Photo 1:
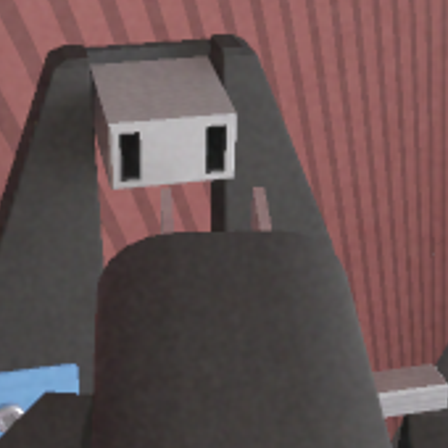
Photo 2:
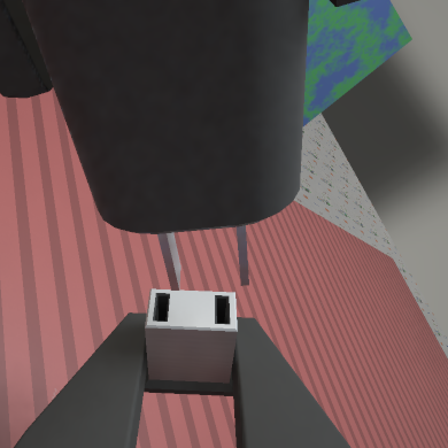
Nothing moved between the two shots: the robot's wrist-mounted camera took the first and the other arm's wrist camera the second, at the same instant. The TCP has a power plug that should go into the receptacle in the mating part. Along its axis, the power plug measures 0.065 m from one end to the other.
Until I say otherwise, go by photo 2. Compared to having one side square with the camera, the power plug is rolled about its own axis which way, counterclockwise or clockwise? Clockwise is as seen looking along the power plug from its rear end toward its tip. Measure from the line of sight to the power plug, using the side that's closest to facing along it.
Clockwise
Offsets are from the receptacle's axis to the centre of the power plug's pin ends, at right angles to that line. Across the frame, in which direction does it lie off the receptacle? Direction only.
right
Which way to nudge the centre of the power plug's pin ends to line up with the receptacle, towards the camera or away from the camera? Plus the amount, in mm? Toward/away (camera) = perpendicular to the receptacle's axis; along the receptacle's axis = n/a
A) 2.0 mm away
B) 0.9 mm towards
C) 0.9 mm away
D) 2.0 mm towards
A
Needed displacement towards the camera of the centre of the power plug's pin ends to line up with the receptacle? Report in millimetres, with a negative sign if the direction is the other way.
-2.0
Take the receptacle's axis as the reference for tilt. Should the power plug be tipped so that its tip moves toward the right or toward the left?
Its tip should move toward the left.
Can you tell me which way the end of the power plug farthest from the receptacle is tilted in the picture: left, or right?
Left
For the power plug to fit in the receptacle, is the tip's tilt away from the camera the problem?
Yes
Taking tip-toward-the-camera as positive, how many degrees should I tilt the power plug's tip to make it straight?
2 degrees
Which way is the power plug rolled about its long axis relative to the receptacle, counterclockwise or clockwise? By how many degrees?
0 deg
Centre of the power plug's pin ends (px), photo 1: (211, 205)
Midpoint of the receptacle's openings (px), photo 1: (173, 153)
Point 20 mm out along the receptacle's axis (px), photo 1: (202, 229)
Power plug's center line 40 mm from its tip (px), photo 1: (234, 412)
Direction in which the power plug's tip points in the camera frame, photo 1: [-0.06, -0.67, 0.74]
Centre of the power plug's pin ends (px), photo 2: (210, 276)
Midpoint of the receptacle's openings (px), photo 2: (191, 308)
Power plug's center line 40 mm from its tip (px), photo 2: (176, 54)
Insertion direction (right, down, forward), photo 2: [-0.01, 0.71, 0.71]
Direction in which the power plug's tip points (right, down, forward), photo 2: [0.15, 0.69, 0.71]
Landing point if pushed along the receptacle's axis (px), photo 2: (206, 316)
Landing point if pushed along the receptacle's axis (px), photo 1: (194, 163)
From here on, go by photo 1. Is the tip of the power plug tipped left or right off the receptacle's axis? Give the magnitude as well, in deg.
Right, 9 deg
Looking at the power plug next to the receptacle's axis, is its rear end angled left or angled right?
Left
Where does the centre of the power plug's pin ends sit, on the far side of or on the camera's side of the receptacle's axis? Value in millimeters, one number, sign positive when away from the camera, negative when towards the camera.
+3.0
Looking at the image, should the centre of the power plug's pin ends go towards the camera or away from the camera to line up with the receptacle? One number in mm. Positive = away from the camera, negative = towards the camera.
-3.0
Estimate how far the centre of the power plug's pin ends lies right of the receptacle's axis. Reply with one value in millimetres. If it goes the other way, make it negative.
+2.3
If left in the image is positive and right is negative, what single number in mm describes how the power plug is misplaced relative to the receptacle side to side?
-2.3 mm
